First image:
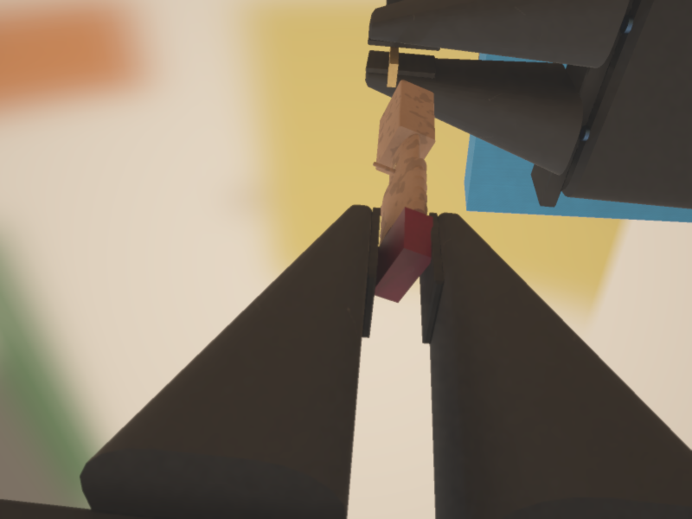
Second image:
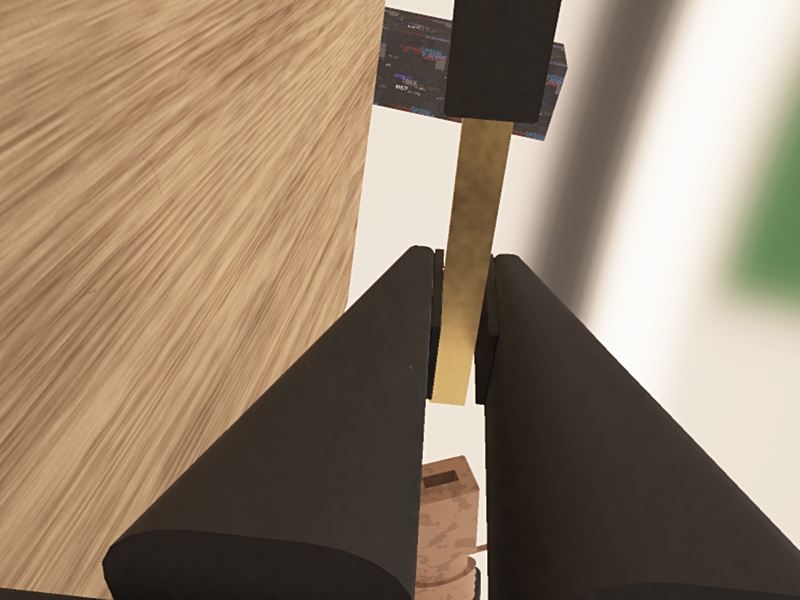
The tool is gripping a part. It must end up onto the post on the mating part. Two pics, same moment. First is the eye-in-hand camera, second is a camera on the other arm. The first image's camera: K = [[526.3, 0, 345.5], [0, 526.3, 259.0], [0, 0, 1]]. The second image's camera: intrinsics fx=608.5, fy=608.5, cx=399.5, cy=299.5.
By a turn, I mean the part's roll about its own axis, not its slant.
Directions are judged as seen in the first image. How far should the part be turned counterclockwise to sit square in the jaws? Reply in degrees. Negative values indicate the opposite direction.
19

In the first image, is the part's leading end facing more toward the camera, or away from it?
Away

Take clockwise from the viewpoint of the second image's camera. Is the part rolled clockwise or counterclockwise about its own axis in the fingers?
Counterclockwise

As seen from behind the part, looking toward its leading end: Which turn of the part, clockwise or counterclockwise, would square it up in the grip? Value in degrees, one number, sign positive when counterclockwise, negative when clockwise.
19

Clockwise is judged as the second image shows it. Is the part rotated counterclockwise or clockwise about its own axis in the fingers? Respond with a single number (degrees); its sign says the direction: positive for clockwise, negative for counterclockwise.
-19
